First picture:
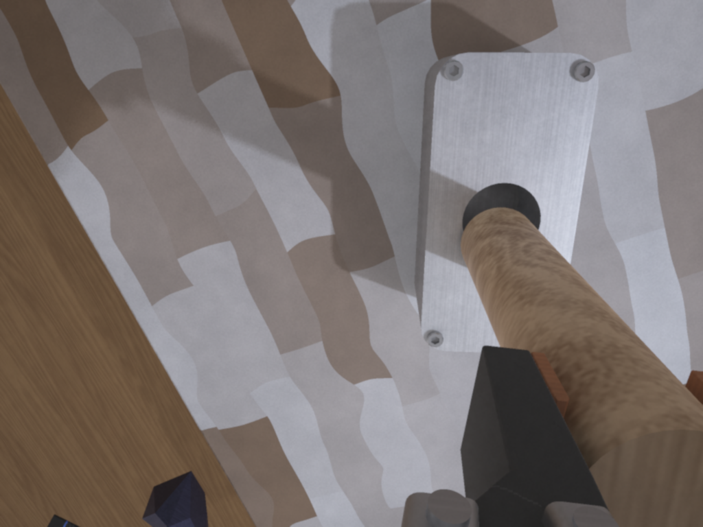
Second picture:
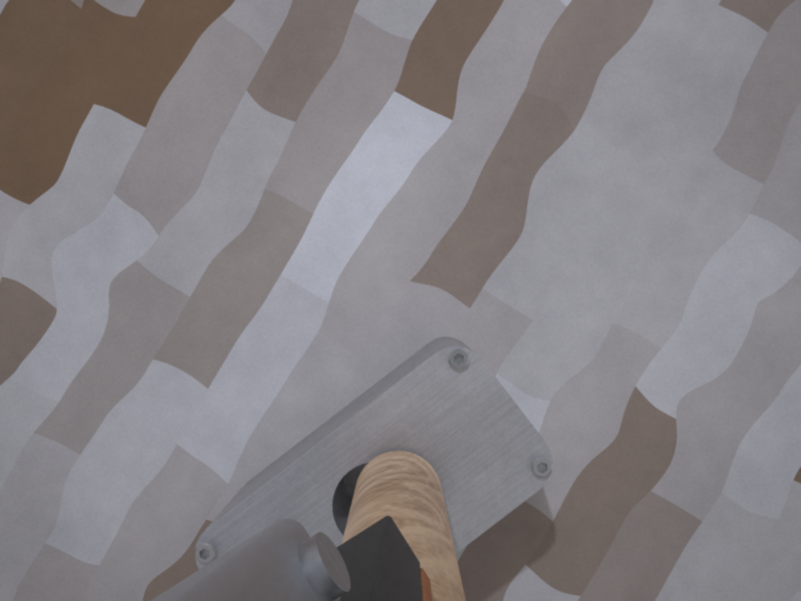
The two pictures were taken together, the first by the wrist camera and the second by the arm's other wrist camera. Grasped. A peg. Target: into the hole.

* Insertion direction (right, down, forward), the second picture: [0.01, -0.01, 1.00]
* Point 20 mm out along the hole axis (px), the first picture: [514, 237]
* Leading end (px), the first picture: [497, 243]
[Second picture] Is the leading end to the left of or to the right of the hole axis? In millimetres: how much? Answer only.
6 mm right
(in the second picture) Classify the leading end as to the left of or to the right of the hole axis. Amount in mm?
6 mm right
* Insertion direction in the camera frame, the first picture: [0.06, -0.34, 0.94]
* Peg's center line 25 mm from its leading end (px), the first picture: [514, 268]
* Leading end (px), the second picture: [398, 494]
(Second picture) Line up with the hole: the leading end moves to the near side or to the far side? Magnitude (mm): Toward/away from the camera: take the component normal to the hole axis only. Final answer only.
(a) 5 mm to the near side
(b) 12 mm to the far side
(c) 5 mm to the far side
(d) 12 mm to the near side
c
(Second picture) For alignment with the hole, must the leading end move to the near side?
No
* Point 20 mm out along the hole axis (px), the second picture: [373, 532]
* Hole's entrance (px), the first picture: [501, 221]
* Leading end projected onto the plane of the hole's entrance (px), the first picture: [497, 242]
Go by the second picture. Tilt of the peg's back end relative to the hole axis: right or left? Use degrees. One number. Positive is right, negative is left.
1
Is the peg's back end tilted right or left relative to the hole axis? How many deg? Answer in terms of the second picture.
1 degree right
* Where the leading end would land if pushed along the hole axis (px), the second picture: [398, 492]
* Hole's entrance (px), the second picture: [376, 506]
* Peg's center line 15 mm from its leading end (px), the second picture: [398, 511]
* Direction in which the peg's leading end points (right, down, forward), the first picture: [0.06, -0.35, 0.93]
